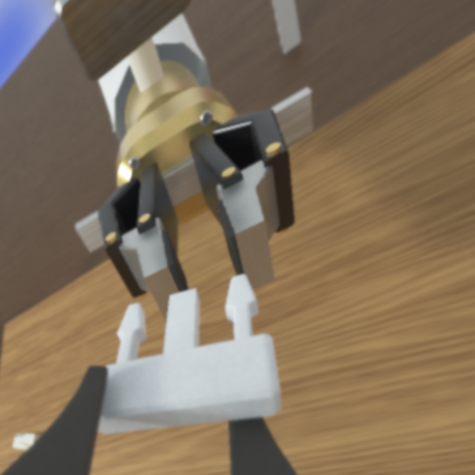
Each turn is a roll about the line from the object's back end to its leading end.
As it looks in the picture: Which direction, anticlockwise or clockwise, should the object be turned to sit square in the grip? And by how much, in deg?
25 degrees clockwise
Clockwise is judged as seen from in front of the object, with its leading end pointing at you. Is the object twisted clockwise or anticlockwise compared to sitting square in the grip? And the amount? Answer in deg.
25 degrees clockwise
